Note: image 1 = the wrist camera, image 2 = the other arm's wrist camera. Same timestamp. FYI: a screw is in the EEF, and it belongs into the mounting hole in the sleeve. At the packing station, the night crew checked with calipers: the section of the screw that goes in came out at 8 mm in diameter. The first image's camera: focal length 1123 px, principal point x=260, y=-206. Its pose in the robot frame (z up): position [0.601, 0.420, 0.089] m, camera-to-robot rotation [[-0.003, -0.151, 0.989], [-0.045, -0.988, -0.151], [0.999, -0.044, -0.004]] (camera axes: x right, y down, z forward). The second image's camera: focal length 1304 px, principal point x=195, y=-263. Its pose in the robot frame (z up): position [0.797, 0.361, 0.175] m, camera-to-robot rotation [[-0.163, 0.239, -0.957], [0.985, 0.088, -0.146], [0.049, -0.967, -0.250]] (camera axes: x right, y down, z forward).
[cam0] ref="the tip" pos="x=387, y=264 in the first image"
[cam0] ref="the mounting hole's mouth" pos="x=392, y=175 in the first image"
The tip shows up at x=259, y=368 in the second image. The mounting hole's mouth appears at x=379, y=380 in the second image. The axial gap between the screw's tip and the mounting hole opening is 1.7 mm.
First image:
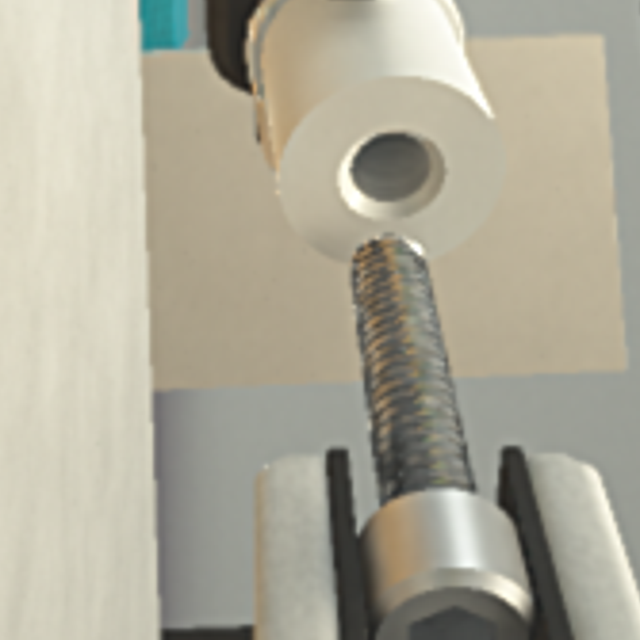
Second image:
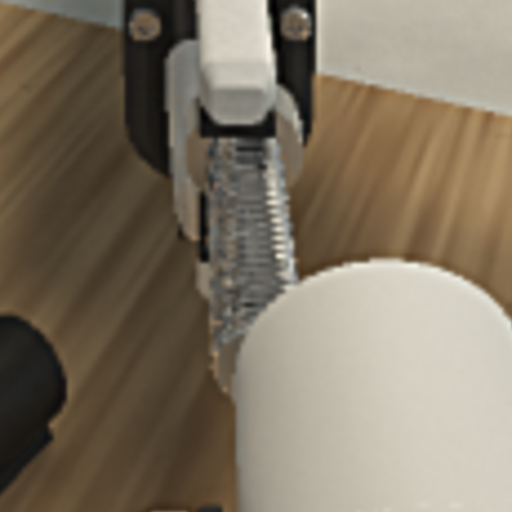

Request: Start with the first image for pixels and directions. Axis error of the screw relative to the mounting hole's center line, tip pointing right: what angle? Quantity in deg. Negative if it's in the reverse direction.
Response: 3
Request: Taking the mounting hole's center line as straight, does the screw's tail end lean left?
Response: yes
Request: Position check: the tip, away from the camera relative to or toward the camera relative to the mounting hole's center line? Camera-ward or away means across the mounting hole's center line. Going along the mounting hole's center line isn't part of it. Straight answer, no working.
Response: away
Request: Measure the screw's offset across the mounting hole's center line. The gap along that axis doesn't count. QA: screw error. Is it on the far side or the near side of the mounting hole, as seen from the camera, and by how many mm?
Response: Far side, 9 mm
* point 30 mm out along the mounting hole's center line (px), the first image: x=466, y=426
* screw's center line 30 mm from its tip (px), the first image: x=435, y=543
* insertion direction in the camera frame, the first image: [-0.07, -0.31, 0.95]
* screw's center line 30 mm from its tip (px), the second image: x=244, y=158
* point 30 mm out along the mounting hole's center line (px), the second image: x=339, y=149
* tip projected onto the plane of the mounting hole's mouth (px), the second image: x=260, y=384
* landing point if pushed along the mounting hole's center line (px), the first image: x=384, y=252
